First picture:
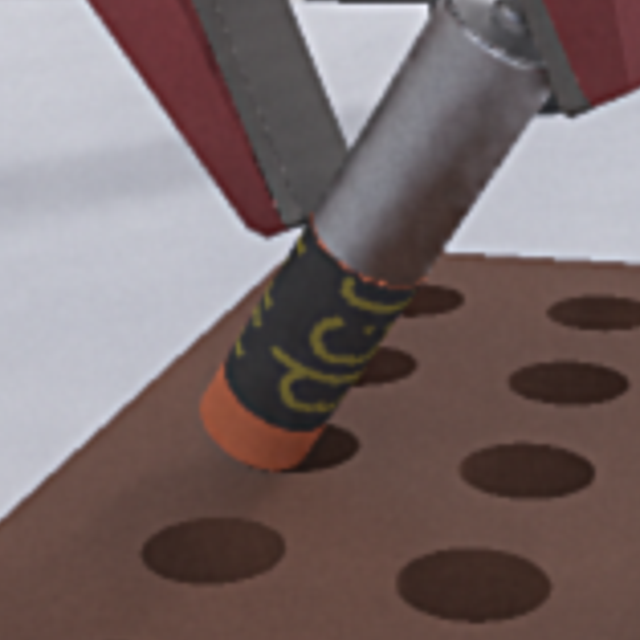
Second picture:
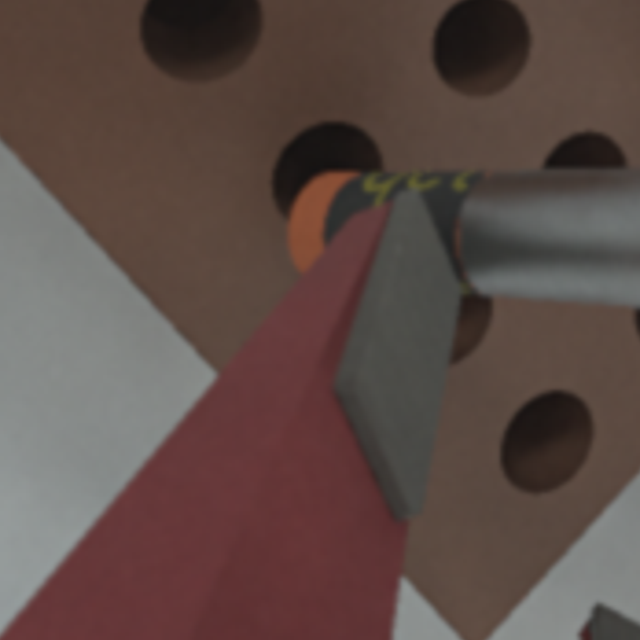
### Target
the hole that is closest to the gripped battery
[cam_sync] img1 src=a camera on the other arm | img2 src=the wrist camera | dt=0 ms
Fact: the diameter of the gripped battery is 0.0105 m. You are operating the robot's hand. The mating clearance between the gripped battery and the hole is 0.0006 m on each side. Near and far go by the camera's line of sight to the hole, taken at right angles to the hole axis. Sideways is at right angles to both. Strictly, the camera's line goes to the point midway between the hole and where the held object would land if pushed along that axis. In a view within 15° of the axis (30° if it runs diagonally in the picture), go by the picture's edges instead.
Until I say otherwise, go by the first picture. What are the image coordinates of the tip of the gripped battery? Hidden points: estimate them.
(252, 428)
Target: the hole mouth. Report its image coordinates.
(296, 446)
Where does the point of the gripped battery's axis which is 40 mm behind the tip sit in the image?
(481, 67)
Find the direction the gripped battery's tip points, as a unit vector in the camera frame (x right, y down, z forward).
[-0.40, 0.65, 0.65]
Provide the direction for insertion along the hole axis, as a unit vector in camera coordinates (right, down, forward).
[0.06, 0.91, 0.41]
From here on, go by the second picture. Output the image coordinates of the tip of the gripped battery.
(327, 227)
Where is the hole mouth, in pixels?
(328, 176)
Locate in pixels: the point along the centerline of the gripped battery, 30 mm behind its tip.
(561, 233)
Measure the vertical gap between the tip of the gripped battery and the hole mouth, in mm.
2.8 mm
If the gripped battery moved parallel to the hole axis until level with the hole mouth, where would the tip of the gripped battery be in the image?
(322, 217)
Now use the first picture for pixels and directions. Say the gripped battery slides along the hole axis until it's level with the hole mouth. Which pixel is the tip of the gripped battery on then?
(253, 456)
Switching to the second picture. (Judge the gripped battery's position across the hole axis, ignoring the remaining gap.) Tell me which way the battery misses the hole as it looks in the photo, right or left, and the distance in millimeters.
Left, 2.4 millimeters
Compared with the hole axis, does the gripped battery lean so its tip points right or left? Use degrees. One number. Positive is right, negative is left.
-33
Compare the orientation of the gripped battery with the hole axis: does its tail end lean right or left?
Right
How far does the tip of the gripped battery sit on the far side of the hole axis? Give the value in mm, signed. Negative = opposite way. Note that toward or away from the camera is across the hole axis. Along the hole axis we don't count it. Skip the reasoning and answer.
3.6
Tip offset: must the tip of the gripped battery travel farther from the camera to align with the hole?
No
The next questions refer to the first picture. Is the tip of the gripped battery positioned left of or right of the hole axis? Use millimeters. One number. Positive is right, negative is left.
-3.9
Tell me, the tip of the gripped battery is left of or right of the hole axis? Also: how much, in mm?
Left, 3.9 mm
